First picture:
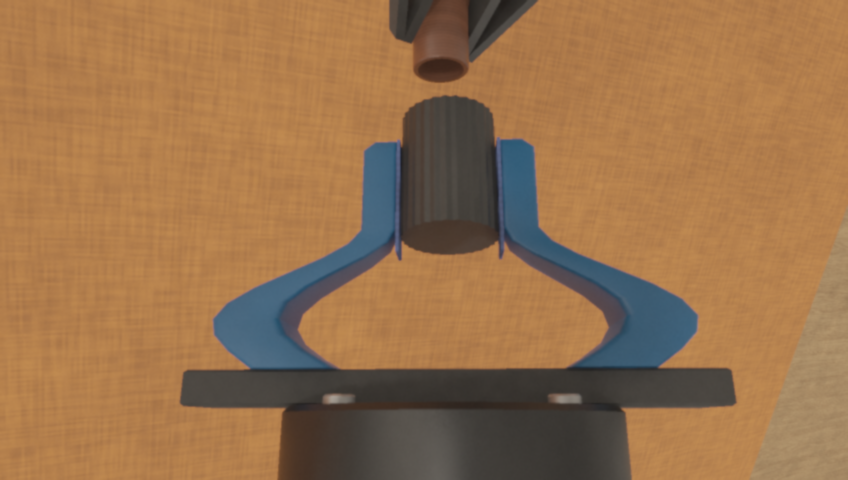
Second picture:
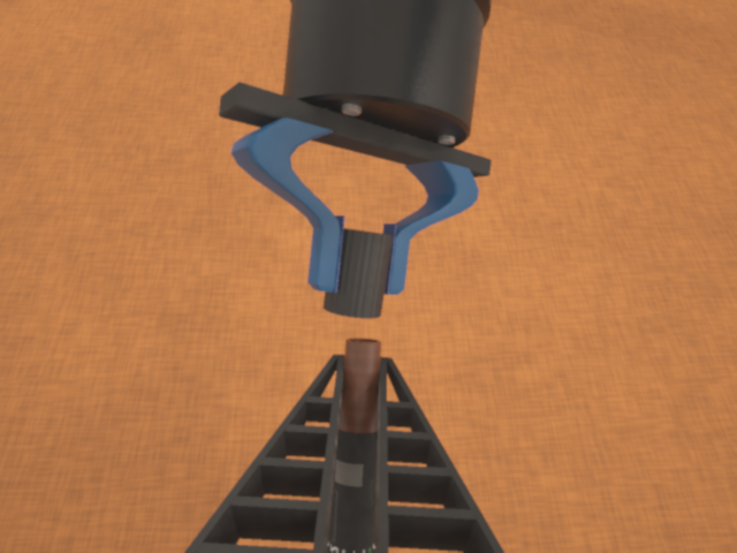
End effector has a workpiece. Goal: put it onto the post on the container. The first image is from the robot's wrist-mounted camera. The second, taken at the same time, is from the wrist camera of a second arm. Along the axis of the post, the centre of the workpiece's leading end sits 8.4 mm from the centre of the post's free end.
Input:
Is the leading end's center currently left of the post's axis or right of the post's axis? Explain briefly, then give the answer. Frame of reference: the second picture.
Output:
Leading end at (351, 311), post at (363, 340)
Gap along the axis ≈ 8.4 mm
Pushed straight on, it lands at (350, 337)
Its miss has a component of 13.3 px left
Scale that way ≈ 3.21 px/mm
Offset = 13.3 / 3.21 = 4.1 mm
Answer: Left
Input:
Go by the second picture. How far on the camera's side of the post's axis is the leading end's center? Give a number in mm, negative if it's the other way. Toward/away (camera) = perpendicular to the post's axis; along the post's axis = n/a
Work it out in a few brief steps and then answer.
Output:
The second picture: leading end at (351, 311), post at (363, 340)
The first picture: leading end at (448, 121), post at (440, 70)
Let g be the gap along the axis, d the offset away from the second picture's camera, and s the offset to the right in the second picture
s ≈ -4.1 mm
In the second picture it looks 8.8 mm out along the axis: 0.99 g + 0.12 d = 8.8
In the first picture it looks 1.4 mm across the axis (right is positive): -0.53 d - 0.85 s = 1.4
Solving: g = 8.4 mm, d = 3.9 mm
Answer: -3.9
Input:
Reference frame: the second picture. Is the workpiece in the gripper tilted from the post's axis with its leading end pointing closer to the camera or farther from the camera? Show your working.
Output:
If it were straight, the workpiece would be seen about 86° from end-on
It's seen about 79° from end-on
Its tail end leans 86 - 79 = 7° closer to the camera, so its leading end points farther from the camera
Answer: Farther
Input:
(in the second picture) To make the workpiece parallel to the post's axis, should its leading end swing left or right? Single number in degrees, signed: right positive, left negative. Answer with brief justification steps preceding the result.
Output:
Leading end at (351, 311)
20 mm back along its center line: (360, 248)
If it were straight, that would be at (355, 248)
The difference has a component of 5.2 px right
At about 3.18 px/mm, that's 5.2 / 3.18 = 1.6 mm
Its tail end leans asin(1.6 / 20) = 5° that way, so its leading end points left
Answer: 5
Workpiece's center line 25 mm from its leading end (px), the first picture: (449, 236)
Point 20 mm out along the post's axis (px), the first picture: (441, 166)
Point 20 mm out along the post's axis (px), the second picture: (367, 275)
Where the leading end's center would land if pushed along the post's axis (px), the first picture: (447, 83)
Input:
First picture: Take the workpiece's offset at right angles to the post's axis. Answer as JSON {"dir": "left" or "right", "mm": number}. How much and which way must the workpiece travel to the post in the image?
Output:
{"dir": "left", "mm": 1.3}
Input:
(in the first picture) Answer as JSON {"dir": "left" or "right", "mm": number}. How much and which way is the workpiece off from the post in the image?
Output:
{"dir": "right", "mm": 1.3}
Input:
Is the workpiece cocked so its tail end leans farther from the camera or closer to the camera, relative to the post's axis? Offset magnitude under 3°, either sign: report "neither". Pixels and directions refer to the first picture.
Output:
Closer
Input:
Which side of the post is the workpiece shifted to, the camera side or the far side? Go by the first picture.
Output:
The far side, 5.6 mm.
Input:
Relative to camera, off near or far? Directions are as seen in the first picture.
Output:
Far
